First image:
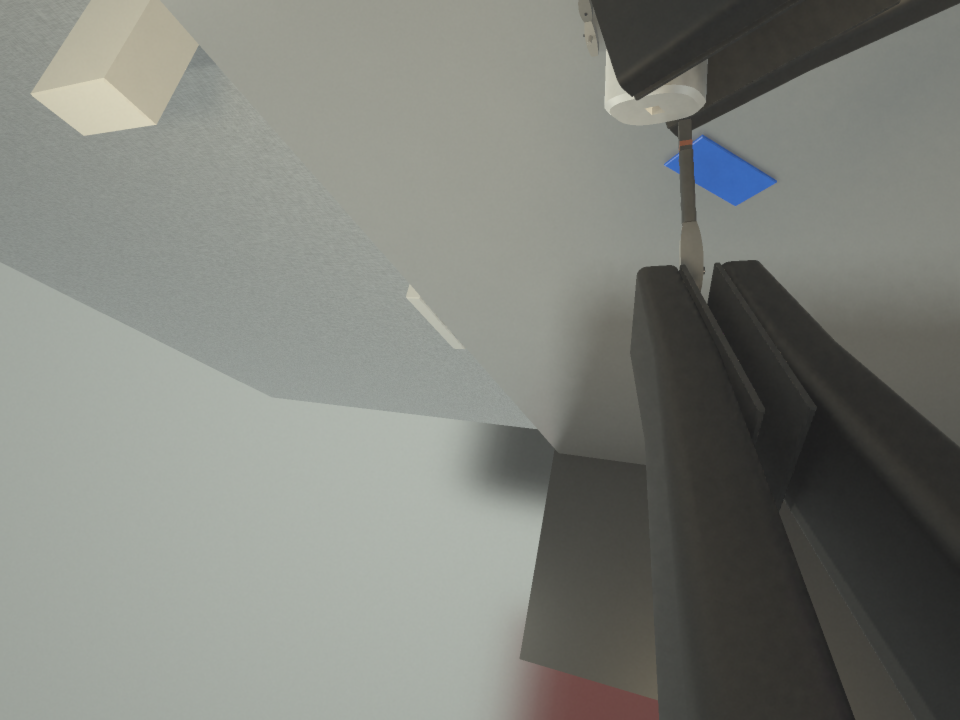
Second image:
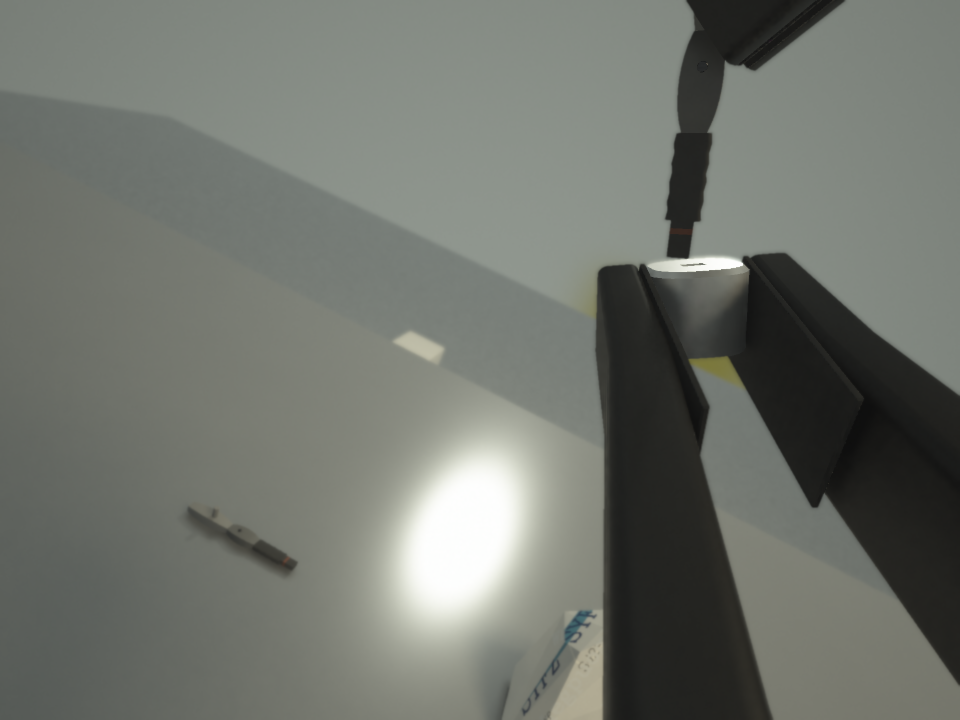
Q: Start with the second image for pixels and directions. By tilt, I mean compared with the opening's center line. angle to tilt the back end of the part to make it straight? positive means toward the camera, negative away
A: -5.0°
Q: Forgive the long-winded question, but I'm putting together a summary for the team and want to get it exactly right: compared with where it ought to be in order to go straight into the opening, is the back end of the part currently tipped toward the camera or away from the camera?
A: Toward
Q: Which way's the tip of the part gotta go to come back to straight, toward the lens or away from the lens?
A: Toward
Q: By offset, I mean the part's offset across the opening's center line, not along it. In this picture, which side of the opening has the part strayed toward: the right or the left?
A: It has strayed toward the left.
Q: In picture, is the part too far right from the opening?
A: No
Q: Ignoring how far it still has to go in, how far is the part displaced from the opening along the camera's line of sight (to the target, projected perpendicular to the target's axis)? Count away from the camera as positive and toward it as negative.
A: -6 mm
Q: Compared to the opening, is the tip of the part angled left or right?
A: Left.
